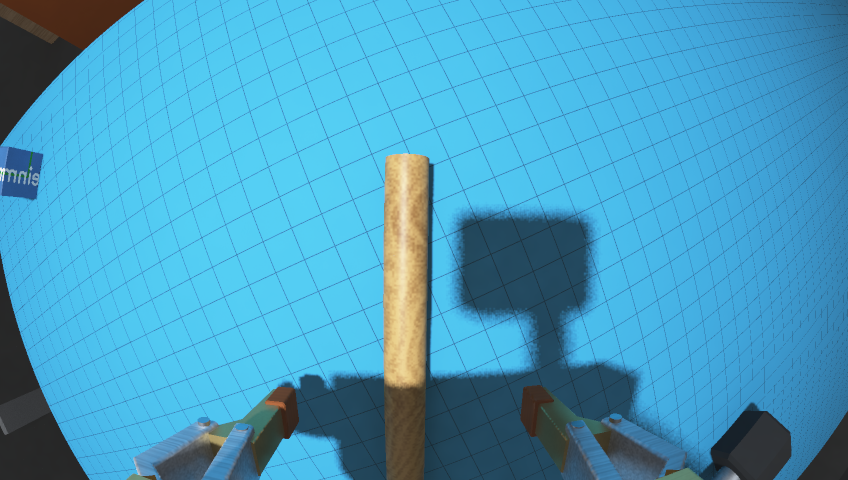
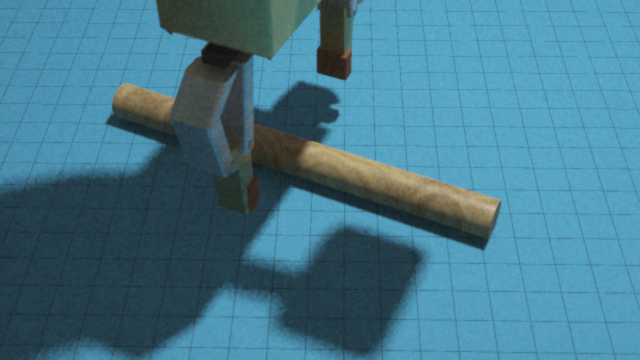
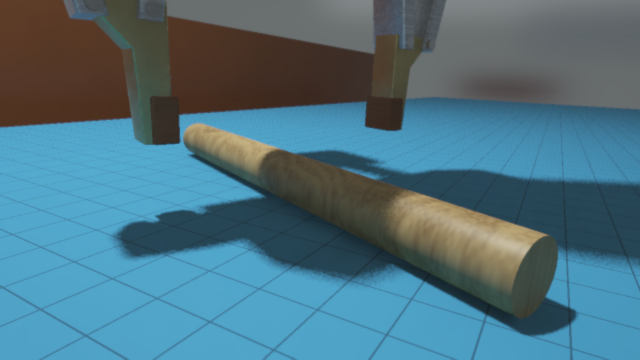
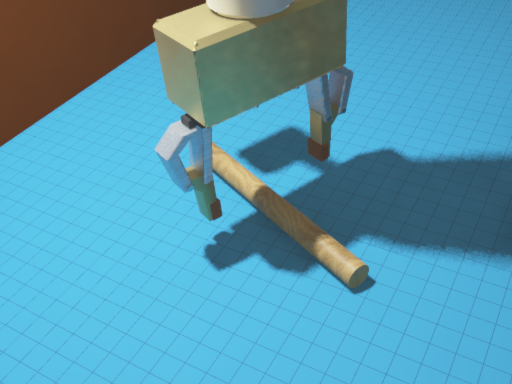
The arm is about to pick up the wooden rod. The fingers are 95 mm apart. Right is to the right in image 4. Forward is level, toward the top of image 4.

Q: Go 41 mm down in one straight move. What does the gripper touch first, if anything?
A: The table
